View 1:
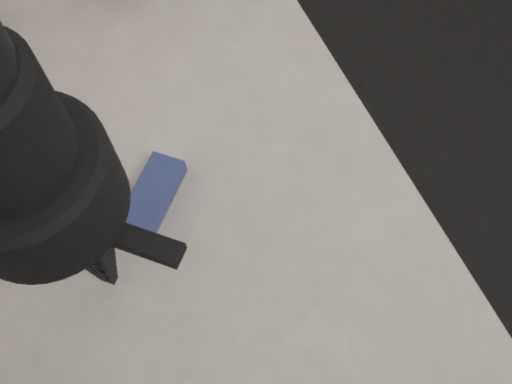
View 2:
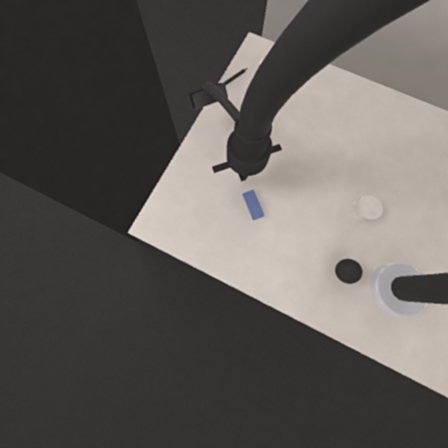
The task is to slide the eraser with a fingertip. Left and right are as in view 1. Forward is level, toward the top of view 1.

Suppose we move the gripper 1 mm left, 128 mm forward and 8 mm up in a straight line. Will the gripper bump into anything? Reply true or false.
true
